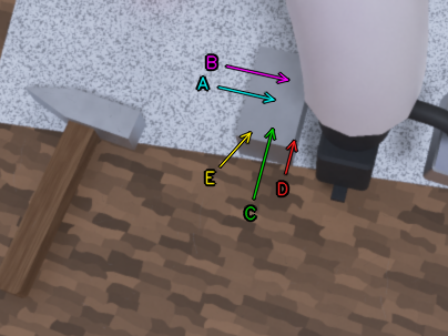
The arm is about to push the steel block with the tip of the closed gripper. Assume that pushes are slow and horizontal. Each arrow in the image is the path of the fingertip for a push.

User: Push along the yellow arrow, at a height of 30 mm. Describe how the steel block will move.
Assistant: It slides along with almost no turn.
